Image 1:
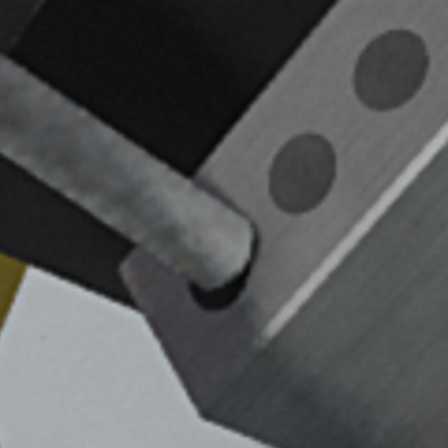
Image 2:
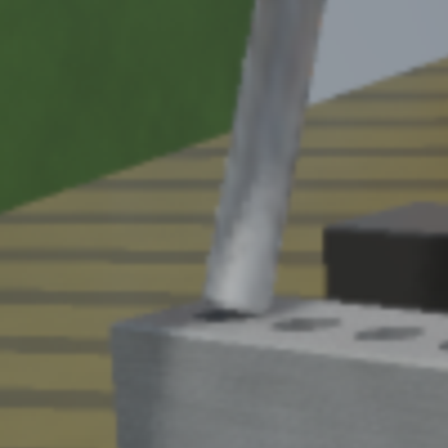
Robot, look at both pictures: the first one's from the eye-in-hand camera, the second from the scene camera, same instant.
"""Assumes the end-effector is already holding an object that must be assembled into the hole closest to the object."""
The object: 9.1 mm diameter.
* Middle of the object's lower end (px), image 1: [230, 257]
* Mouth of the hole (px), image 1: [218, 270]
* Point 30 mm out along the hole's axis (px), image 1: [10, 176]
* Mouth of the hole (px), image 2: [228, 314]
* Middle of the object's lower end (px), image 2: [234, 309]
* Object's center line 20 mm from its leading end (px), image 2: [261, 161]
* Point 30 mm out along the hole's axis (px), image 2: [214, 92]
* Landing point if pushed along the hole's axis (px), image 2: [235, 318]
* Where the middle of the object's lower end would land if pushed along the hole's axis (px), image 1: [238, 261]
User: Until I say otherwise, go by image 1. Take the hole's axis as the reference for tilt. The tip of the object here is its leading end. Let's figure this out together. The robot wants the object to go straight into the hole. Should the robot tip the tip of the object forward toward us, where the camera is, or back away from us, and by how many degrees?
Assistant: Back away from us, 14 degrees.
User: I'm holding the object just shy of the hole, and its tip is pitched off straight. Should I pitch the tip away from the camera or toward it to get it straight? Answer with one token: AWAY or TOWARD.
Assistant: AWAY
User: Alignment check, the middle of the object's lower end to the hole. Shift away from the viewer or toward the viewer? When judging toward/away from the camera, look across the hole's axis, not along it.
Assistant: Away
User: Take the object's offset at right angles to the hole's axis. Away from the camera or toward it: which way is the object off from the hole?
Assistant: toward
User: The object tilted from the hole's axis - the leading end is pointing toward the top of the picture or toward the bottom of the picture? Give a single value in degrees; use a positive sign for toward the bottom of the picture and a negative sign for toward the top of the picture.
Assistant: 9
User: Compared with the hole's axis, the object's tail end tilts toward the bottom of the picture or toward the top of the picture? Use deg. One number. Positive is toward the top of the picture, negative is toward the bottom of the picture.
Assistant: 9
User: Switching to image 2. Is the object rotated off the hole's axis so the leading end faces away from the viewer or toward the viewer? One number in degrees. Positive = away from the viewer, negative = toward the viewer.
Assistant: -10
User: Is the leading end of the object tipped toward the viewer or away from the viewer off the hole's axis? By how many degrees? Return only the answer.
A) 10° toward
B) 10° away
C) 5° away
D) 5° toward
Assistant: A
